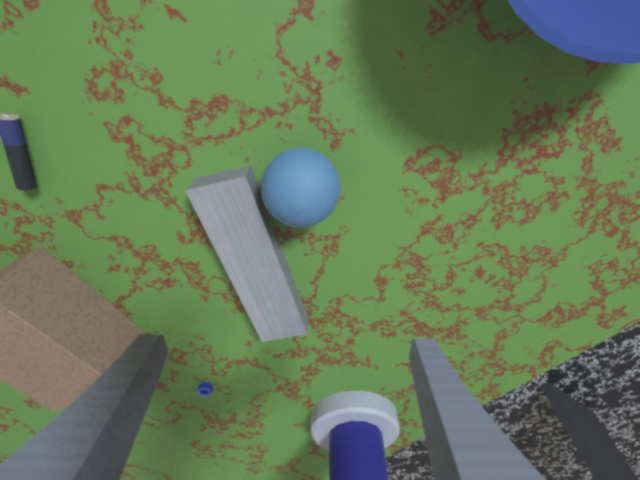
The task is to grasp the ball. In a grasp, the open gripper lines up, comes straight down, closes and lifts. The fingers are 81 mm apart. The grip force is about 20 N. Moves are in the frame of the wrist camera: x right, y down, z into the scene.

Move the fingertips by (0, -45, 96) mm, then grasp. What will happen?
It slips out as the fingers close.

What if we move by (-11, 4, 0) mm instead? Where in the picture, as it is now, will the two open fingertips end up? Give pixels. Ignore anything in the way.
(132, 354) and (378, 358)

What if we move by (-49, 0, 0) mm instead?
(17, 342) and (262, 346)

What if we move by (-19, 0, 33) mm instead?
(156, 319) and (346, 322)

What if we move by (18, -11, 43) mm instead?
(246, 291) and (424, 293)

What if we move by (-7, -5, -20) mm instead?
(105, 346) and (403, 351)

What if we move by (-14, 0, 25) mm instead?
(157, 324) and (358, 327)

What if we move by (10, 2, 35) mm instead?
(225, 322) and (412, 325)
